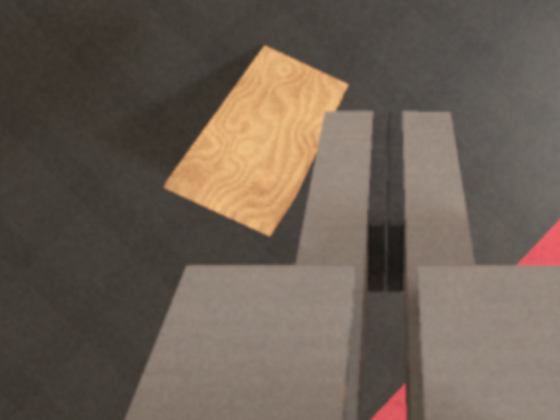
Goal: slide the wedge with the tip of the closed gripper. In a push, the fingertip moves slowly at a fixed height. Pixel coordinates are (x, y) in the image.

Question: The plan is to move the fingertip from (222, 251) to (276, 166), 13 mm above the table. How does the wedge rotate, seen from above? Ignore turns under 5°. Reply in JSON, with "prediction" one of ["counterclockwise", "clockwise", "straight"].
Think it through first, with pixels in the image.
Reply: In the image, it goes mostly up.
The center of mass is at (263, 144).
The push's line passes right of the center of mass.
Pushing up, right of the center of mass, turns it counterclockwise.
Answer: {"prediction": "counterclockwise"}
